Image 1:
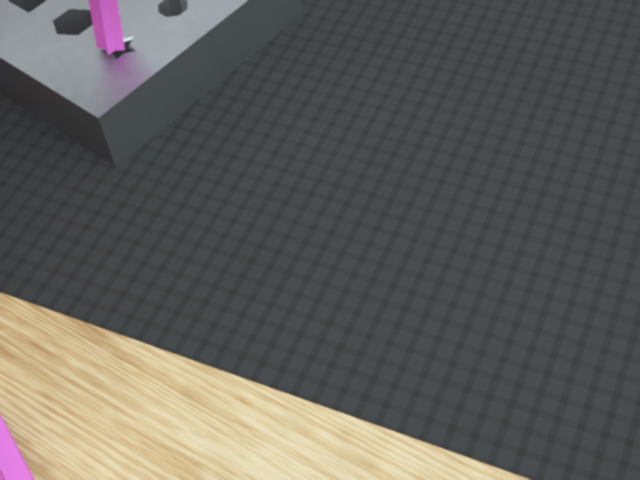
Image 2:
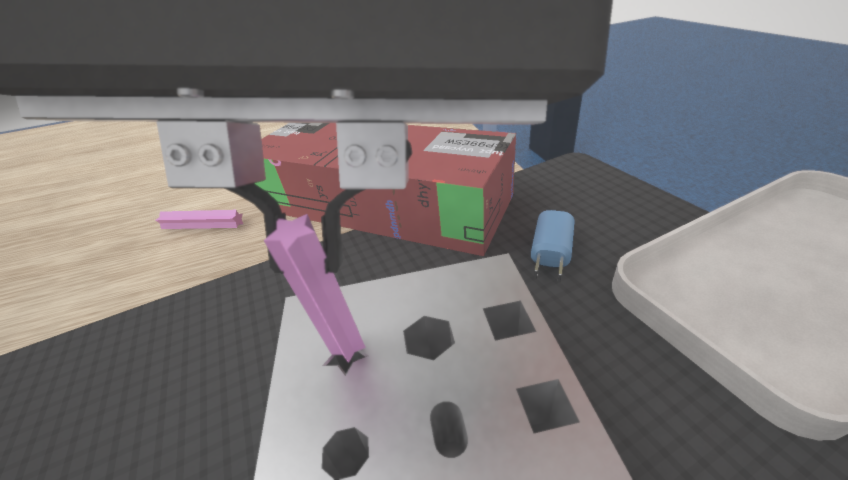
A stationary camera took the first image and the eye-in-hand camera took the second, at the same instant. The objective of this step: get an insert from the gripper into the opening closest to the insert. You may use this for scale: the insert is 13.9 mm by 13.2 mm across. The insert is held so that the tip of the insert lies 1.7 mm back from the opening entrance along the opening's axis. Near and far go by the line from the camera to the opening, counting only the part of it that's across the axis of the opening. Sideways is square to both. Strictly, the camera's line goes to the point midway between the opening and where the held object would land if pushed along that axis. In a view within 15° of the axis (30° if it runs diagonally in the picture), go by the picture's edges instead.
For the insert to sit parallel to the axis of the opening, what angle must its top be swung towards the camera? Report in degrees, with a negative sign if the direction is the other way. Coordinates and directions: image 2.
-6.9
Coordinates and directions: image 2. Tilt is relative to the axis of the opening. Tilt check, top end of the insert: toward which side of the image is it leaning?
Left
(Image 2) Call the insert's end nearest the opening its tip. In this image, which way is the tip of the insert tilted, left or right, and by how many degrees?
Right, 2.9 degrees
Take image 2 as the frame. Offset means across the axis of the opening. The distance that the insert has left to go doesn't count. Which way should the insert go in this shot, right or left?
It should go left.
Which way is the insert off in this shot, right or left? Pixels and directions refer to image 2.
It's off to the right.
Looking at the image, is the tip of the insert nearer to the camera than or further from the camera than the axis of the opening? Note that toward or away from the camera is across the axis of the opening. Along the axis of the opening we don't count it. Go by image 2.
further
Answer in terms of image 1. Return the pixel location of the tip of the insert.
[112, 46]
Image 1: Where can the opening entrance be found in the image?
[119, 47]
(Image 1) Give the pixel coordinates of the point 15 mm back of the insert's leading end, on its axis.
[107, 20]
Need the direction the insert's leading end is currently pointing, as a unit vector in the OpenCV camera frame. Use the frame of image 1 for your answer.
[-0.01, 0.69, 0.73]
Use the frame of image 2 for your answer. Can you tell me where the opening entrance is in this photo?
[345, 354]
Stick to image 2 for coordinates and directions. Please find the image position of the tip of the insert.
[348, 345]
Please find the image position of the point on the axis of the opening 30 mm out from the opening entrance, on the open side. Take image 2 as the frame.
[324, 304]
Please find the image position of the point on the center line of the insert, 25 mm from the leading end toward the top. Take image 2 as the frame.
[331, 311]
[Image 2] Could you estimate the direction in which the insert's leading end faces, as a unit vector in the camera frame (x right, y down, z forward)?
[0.08, 0.69, 0.72]
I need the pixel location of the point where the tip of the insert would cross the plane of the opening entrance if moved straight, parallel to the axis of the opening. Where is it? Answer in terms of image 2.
[349, 348]
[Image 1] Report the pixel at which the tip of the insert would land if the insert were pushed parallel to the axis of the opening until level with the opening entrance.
[112, 48]
